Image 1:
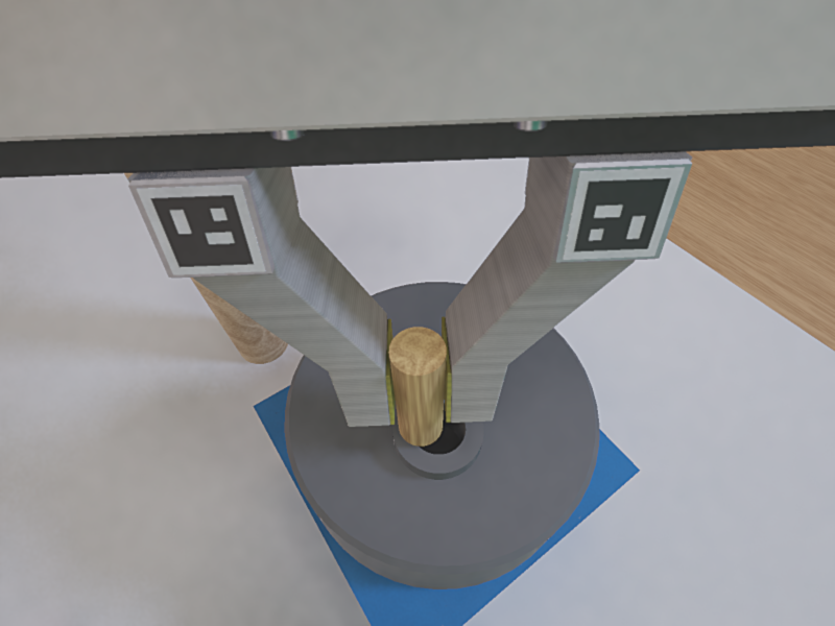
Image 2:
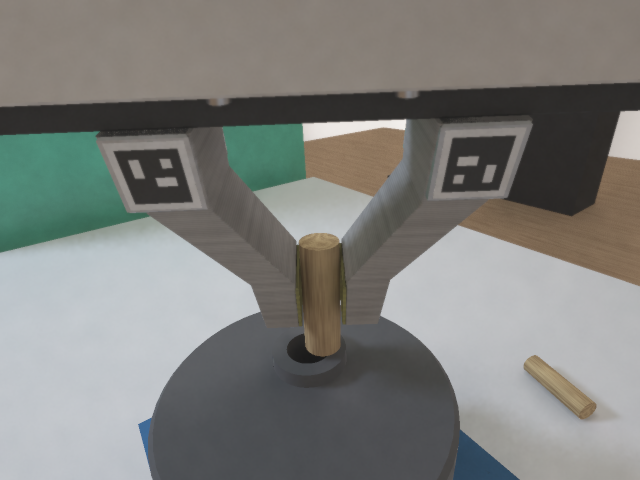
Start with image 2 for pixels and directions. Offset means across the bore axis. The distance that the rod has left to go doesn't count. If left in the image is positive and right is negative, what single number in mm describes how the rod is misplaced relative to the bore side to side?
-4.9 mm
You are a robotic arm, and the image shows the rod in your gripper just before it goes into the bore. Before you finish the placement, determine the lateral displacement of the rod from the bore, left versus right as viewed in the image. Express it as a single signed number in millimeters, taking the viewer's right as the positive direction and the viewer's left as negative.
+4.9 mm
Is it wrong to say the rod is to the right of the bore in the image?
No
